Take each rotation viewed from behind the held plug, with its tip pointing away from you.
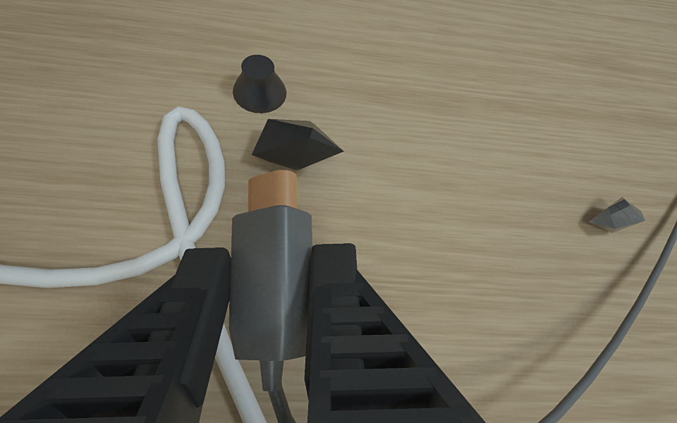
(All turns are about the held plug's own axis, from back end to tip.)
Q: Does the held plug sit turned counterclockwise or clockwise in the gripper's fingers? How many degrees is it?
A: counterclockwise, 30°

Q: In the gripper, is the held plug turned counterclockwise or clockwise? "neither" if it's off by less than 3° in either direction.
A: counterclockwise
